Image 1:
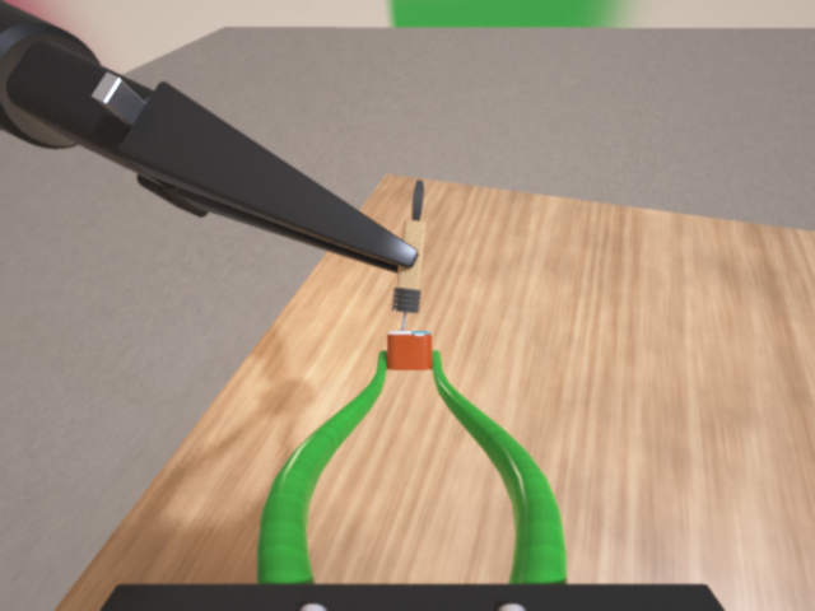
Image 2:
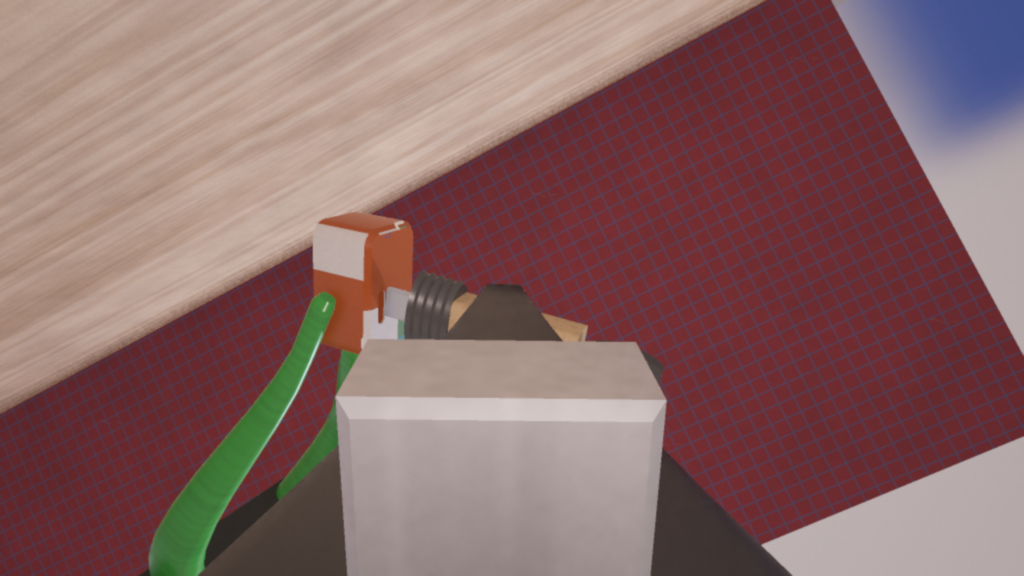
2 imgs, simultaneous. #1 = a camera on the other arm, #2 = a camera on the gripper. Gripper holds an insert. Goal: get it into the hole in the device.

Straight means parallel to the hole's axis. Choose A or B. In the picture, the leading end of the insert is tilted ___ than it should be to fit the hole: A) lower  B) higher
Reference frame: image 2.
B

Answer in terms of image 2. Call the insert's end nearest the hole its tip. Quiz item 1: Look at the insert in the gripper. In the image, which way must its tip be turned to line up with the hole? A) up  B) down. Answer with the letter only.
B

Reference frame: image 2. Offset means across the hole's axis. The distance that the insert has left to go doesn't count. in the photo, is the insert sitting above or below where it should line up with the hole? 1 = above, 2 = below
1

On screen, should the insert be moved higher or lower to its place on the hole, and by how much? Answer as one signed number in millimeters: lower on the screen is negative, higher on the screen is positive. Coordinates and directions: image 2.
-1.8 mm

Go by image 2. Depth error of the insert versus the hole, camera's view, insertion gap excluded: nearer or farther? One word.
farther

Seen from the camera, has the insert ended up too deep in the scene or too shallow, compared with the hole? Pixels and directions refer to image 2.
Too deep

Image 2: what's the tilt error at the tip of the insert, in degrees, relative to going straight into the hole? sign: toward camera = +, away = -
+8°
